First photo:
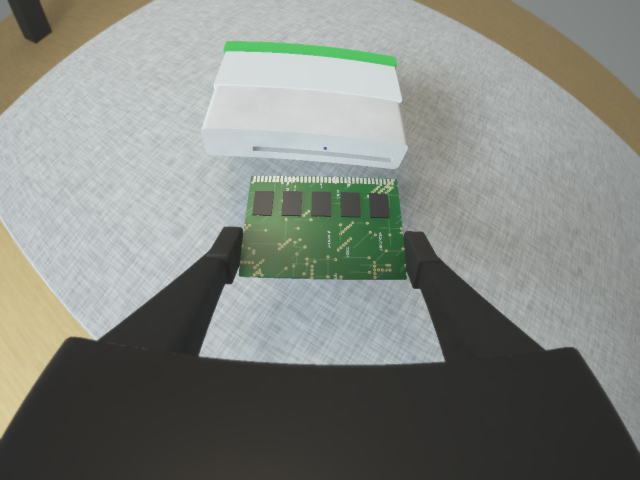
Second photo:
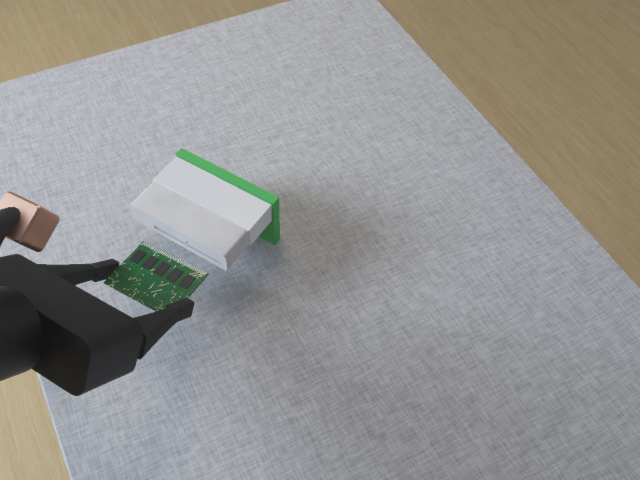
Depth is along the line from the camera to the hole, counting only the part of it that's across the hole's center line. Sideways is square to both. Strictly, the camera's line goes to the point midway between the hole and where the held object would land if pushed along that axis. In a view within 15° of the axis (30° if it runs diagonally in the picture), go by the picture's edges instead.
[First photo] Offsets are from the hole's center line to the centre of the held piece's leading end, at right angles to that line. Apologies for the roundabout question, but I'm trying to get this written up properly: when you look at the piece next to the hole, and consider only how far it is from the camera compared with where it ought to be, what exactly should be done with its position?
Move it farther from the camera

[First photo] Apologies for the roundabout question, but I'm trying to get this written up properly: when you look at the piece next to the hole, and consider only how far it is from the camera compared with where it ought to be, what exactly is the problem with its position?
It's too close to the camera

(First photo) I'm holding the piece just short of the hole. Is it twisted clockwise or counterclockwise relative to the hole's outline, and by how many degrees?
Counterclockwise, 6 degrees.

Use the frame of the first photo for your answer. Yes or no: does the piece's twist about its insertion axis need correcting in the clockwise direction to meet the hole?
Yes
